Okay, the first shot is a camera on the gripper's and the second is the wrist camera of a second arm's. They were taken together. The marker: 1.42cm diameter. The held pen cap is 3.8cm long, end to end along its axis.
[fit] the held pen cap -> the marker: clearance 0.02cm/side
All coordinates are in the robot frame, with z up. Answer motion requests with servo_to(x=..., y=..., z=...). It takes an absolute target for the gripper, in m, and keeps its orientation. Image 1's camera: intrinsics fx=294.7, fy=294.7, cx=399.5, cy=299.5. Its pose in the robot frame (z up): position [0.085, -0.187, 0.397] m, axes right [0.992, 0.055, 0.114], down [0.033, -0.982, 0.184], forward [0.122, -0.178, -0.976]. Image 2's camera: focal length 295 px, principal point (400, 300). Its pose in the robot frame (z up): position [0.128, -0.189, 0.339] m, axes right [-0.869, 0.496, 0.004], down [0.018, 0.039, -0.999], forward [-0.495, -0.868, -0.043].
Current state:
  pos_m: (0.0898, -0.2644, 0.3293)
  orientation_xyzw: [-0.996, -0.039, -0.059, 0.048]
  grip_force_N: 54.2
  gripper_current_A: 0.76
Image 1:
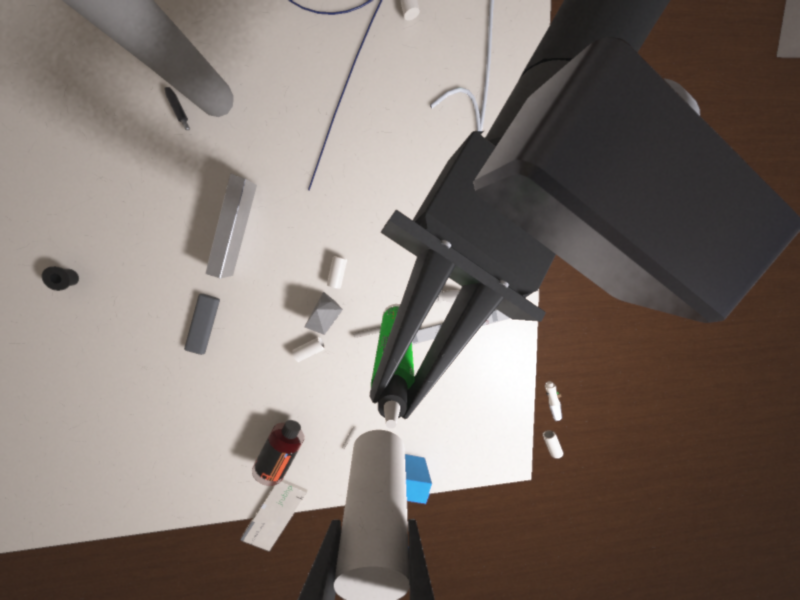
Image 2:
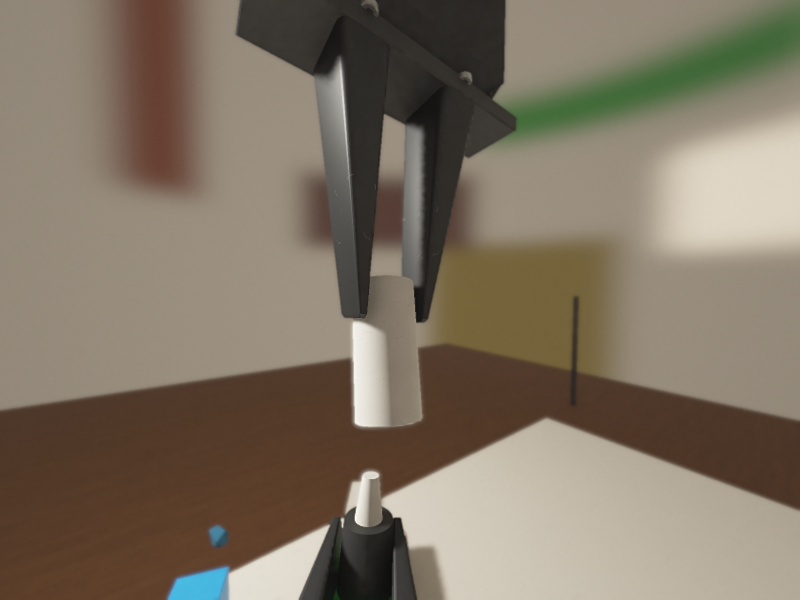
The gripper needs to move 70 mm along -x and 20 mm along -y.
servo_to(x=0.0198, y=-0.2844, z=0.3293)
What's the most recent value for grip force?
54.2 N
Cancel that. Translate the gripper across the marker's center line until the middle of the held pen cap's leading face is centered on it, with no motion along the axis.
servo_to(x=0.0937, y=-0.2658, z=0.3296)
